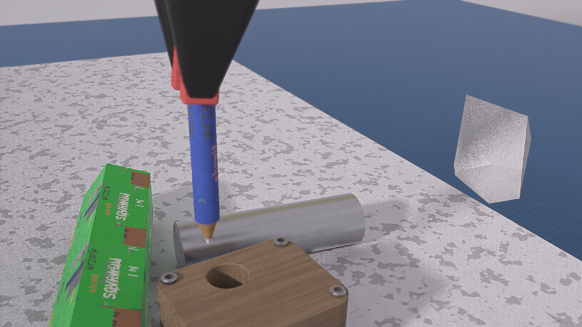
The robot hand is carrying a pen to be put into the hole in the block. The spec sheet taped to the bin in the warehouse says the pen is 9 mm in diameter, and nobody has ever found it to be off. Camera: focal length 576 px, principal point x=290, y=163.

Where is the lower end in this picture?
x=208, y=243
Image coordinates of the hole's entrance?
x=227, y=275
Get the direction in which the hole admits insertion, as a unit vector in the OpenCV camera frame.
[-0.03, 0.91, 0.42]
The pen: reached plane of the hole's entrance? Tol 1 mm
No
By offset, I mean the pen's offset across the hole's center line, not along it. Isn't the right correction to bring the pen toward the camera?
No
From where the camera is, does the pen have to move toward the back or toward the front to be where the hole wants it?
back
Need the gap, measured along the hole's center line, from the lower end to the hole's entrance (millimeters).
19.4 mm
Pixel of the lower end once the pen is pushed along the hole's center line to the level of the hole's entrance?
x=210, y=286
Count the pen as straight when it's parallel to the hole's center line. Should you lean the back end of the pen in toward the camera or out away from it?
away
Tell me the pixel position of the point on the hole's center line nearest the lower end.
x=226, y=233
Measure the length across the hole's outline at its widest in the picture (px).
41 px
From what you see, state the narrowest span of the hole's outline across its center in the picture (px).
24 px
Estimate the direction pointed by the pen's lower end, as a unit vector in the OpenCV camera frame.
[-0.02, 0.89, 0.46]
